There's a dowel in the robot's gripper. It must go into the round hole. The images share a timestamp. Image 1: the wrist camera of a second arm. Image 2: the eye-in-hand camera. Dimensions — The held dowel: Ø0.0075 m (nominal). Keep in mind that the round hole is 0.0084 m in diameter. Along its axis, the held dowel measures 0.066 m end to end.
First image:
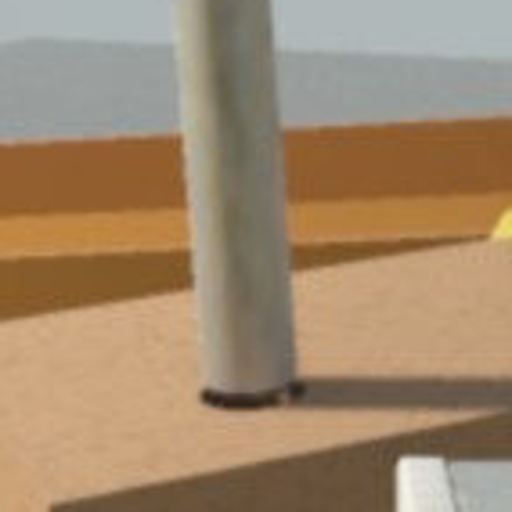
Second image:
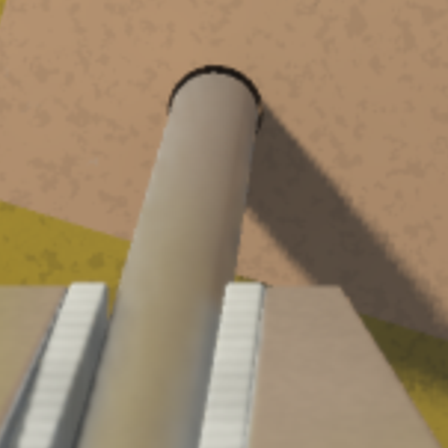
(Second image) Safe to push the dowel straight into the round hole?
Yes. It's lined up and straight, so guide it straight in.
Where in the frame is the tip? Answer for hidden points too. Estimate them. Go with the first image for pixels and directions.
(251, 388)
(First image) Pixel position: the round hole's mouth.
(252, 392)
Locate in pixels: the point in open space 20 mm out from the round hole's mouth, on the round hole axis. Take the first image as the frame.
(233, 139)
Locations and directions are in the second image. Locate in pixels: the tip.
(215, 110)
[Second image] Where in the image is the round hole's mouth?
(215, 110)
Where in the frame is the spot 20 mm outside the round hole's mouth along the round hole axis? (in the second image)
(195, 207)
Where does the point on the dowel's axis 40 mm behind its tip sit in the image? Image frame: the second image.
(165, 341)
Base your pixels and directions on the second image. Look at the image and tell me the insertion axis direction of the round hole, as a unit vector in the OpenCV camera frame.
[0.00, -0.20, 0.98]
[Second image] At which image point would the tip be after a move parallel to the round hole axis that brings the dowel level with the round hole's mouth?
(215, 109)
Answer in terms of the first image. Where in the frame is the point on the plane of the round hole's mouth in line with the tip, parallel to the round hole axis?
(251, 392)
